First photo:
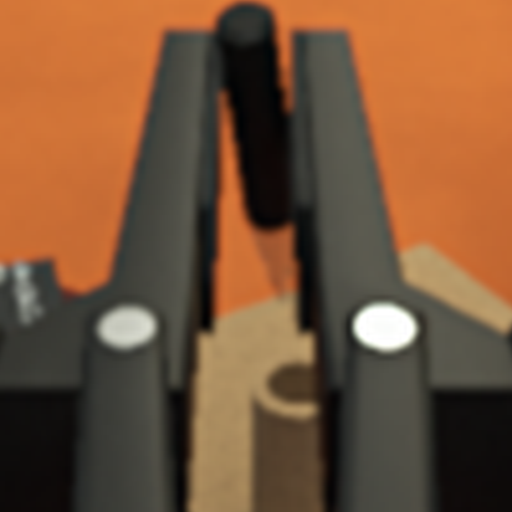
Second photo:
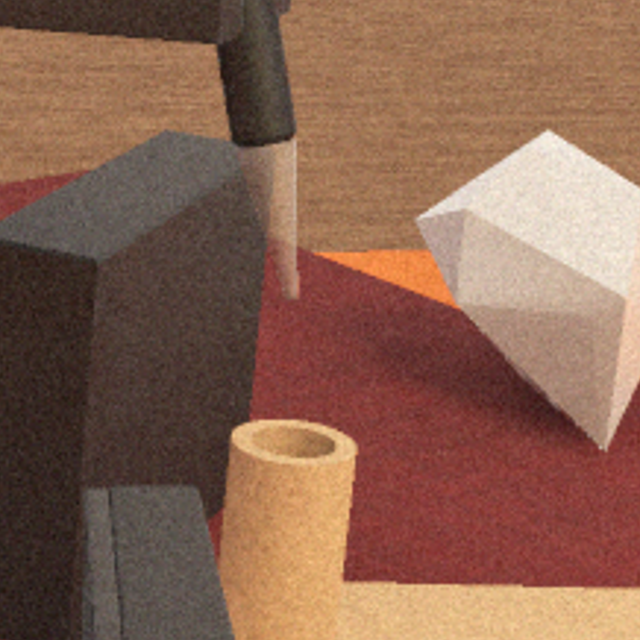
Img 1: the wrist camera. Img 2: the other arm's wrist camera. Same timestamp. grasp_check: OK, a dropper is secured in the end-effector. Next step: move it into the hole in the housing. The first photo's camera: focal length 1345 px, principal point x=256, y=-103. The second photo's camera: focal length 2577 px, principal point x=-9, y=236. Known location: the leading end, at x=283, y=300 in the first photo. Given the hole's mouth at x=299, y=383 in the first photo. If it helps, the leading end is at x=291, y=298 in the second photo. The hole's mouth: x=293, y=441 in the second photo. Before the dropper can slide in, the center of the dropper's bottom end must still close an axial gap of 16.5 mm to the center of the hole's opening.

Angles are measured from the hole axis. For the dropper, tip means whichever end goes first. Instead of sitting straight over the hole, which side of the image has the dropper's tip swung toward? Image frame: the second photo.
Right
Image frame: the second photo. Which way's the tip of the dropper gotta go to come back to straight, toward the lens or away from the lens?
Away
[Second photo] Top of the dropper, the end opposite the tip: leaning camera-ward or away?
Away
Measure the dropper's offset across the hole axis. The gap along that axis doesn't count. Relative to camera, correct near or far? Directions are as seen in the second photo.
Near
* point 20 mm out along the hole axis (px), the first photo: x=300, y=267
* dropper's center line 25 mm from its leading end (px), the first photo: x=266, y=181
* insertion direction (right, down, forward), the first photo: [0.00, 0.95, 0.30]
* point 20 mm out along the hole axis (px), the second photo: x=310, y=280
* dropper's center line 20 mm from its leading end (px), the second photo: x=263, y=130
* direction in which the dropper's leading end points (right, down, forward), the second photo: [0.17, 0.98, 0.07]
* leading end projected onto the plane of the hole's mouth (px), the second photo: x=277, y=429
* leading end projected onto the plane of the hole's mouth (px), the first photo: x=282, y=396
